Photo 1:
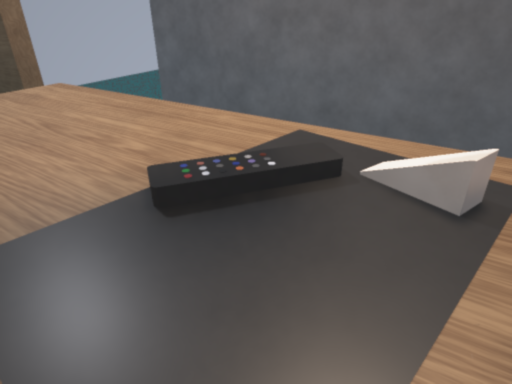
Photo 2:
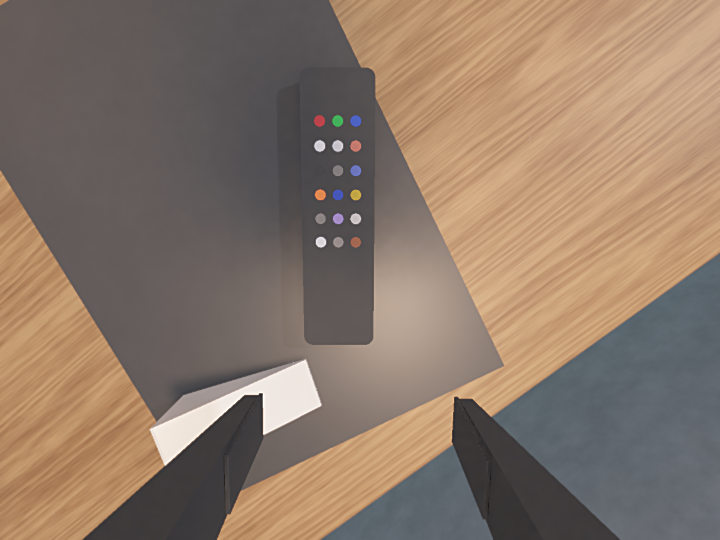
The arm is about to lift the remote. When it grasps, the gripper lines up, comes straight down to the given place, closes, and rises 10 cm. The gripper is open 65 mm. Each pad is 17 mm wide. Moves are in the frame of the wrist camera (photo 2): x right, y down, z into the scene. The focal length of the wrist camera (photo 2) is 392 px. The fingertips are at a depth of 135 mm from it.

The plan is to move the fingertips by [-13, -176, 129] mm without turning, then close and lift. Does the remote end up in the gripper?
Yes

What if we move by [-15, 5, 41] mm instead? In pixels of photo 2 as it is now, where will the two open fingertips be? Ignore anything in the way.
[251, 392] and [396, 394]

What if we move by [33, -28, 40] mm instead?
[360, 319] and [506, 322]

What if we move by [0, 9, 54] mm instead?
[291, 392] and [426, 394]

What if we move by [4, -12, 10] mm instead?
[282, 372] and [458, 376]
